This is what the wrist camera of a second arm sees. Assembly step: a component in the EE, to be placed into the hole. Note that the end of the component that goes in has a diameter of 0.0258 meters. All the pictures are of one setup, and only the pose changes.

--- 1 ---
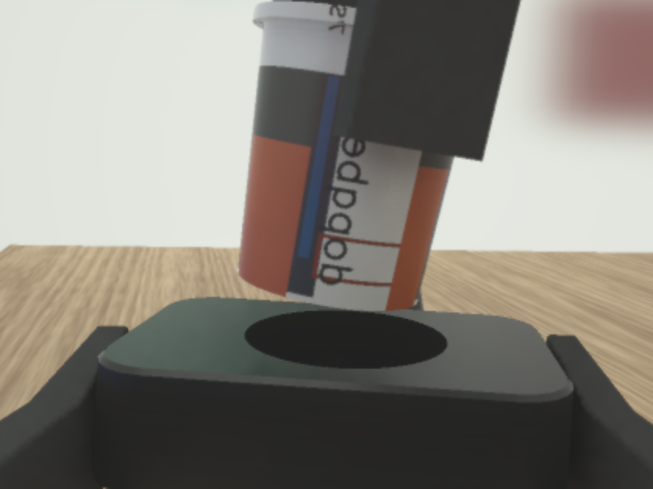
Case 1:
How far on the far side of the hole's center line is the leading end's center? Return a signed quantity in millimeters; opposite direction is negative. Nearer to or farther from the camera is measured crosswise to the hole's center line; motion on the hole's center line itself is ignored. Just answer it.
-8.0

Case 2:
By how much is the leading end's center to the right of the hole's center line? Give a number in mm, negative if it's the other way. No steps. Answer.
-3.1

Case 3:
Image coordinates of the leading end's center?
[328, 283]

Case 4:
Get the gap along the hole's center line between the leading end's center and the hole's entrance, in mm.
9.6

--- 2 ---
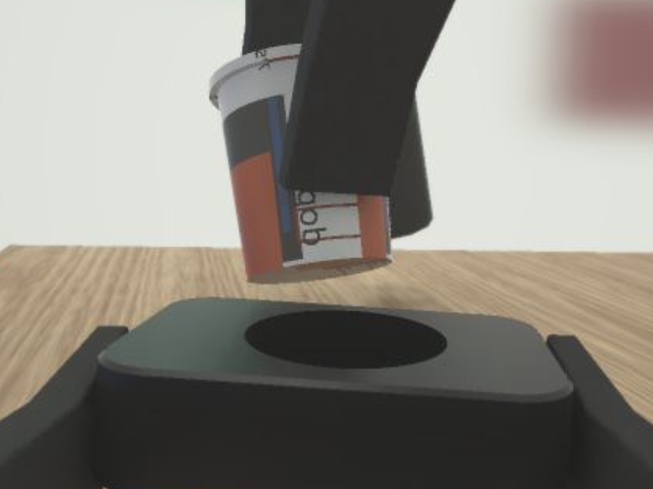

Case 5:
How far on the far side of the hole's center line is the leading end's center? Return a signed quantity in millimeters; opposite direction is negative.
16.8

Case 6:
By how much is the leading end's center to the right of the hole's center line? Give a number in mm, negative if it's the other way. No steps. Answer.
-4.9

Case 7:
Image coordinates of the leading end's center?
[320, 271]

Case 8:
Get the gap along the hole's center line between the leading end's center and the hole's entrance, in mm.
6.4

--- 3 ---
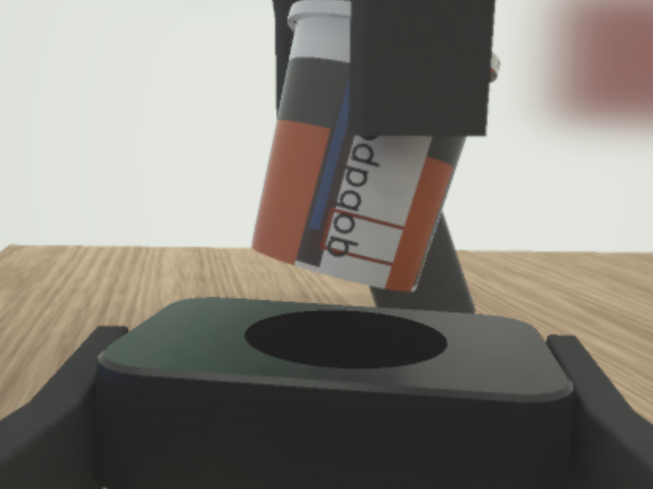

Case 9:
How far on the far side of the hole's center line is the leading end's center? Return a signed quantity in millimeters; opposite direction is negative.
-0.9

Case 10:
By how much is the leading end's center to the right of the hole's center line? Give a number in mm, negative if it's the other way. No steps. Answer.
-2.6

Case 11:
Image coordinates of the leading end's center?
[333, 267]

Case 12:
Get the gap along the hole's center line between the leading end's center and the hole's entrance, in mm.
10.6

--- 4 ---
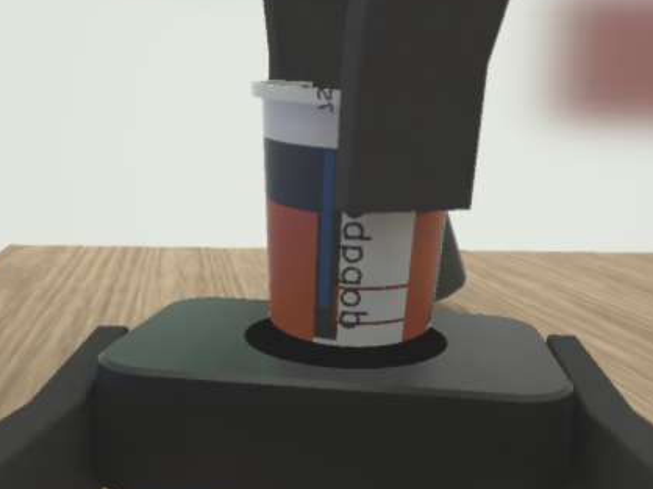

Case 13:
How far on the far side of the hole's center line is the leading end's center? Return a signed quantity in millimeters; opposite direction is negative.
4.4

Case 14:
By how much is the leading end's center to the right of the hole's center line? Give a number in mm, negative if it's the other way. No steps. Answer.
0.5

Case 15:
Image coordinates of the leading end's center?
[351, 314]

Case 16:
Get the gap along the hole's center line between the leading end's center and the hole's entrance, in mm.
2.2

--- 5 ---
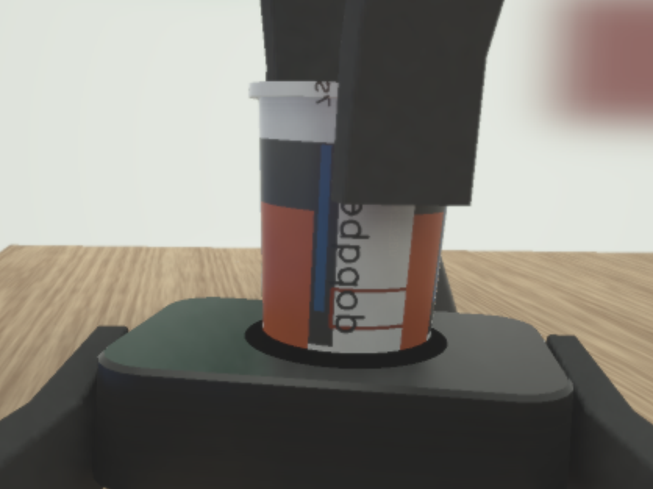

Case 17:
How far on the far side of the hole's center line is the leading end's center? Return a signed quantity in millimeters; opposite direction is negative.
0.0

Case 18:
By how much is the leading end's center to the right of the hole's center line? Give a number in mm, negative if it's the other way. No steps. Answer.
0.0

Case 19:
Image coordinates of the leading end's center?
[347, 327]

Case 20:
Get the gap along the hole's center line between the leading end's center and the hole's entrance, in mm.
1.3

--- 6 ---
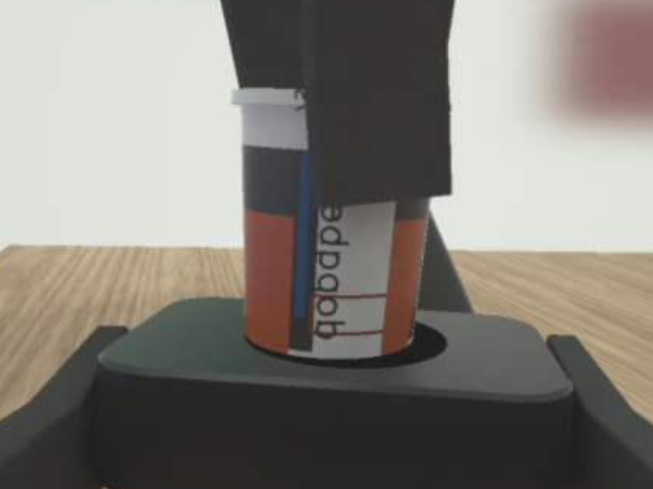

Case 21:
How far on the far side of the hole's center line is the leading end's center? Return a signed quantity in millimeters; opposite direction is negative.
0.8

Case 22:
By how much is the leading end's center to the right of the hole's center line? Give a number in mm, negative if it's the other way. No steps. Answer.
-2.7

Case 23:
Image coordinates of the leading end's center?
[329, 332]

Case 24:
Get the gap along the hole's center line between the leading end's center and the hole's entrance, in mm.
0.1

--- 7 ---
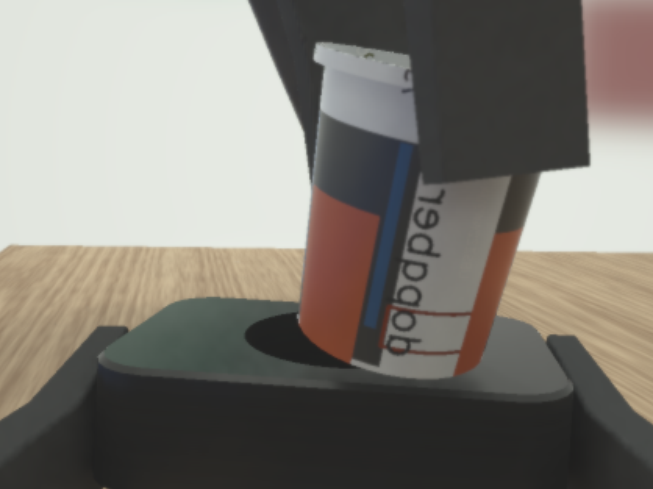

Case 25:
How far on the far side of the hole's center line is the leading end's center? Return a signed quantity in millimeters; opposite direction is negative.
-12.0

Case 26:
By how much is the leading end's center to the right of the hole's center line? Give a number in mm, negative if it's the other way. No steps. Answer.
6.3

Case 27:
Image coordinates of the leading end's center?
[390, 329]

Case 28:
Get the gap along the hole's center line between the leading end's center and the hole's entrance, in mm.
4.6

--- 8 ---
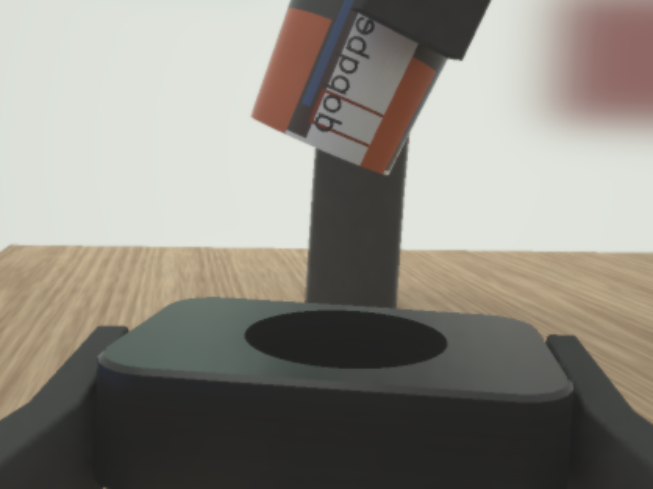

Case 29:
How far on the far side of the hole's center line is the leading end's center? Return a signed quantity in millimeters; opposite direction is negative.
14.8

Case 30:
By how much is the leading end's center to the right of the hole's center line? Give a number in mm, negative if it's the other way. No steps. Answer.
-6.1

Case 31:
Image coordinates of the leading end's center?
[319, 145]

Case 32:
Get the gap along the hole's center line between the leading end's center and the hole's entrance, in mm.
28.7
